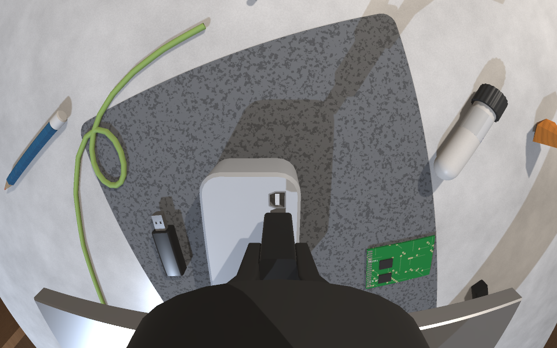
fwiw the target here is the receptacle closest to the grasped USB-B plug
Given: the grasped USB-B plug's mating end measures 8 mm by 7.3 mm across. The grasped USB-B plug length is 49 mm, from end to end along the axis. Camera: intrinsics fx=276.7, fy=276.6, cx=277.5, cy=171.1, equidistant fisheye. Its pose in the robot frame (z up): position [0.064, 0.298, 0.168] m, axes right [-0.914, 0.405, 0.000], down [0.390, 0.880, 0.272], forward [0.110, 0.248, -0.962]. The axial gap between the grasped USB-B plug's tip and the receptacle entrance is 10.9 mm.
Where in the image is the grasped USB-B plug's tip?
(278, 215)
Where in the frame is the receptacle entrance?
(277, 200)
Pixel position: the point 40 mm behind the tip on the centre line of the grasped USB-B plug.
(278, 262)
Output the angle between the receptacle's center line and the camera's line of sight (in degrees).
22°
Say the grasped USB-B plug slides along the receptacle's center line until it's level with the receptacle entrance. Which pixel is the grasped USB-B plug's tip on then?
(278, 206)
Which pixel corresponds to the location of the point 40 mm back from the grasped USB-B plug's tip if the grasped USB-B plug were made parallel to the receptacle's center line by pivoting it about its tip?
(278, 262)
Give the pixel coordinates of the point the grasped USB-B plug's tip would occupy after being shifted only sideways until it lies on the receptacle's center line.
(277, 208)
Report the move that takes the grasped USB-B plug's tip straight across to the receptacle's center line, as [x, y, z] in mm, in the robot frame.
[-1.2, -3.7, 0.0]
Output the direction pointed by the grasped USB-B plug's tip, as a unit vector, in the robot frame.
[0.00, 0.00, -1.00]
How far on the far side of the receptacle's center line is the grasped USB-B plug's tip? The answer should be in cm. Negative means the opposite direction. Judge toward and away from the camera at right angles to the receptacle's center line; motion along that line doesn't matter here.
0.4
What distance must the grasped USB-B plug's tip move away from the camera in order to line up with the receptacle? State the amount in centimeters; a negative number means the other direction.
-0.4
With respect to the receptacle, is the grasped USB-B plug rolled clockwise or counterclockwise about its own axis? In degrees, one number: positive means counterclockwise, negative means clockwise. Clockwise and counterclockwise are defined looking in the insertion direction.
0
